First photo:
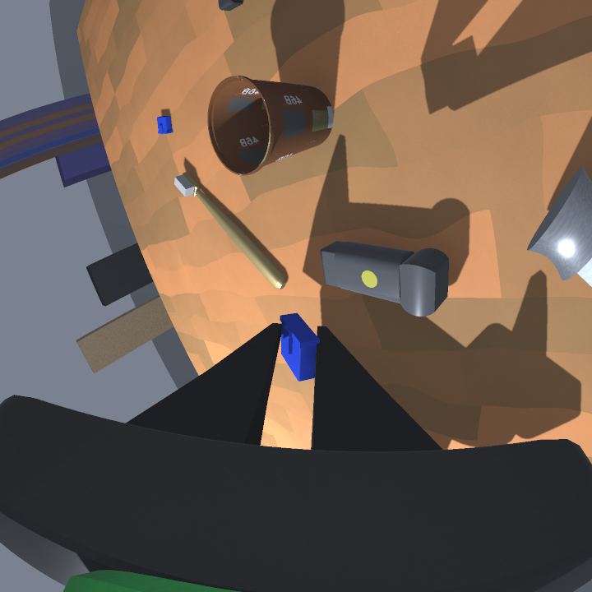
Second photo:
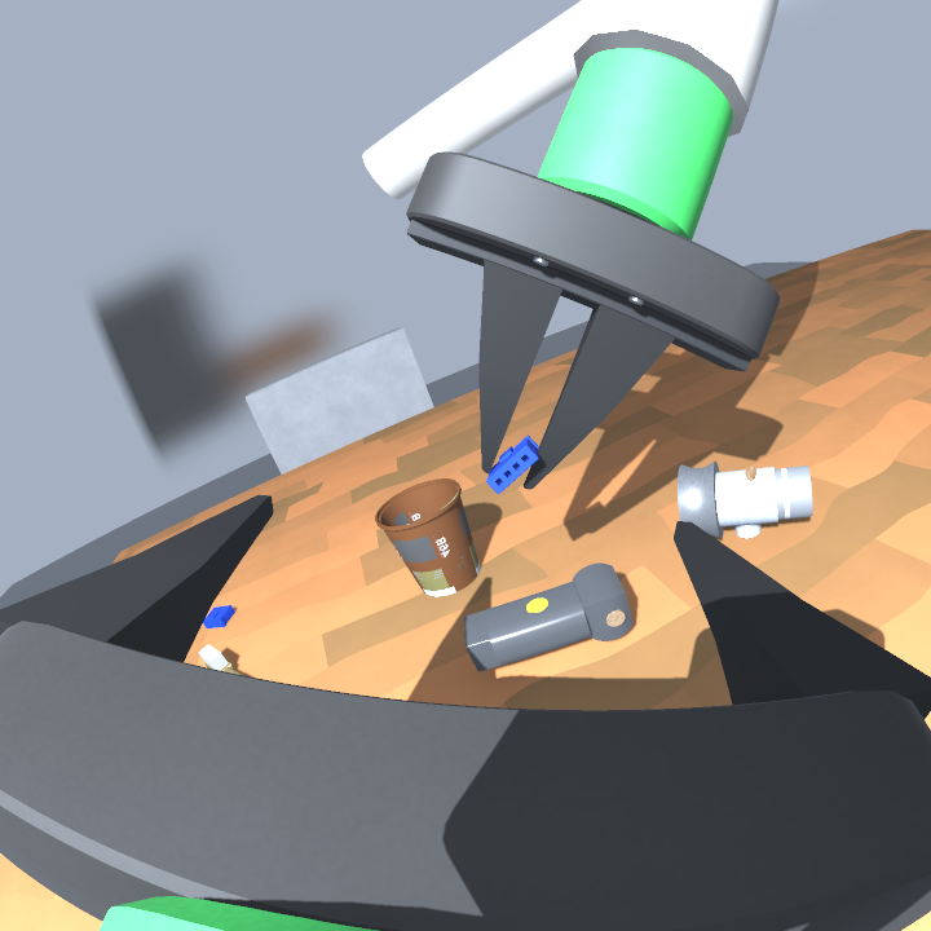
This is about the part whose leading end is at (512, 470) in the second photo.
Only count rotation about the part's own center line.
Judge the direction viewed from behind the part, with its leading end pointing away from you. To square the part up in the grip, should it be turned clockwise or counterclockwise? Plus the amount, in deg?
clockwise, 25.4°
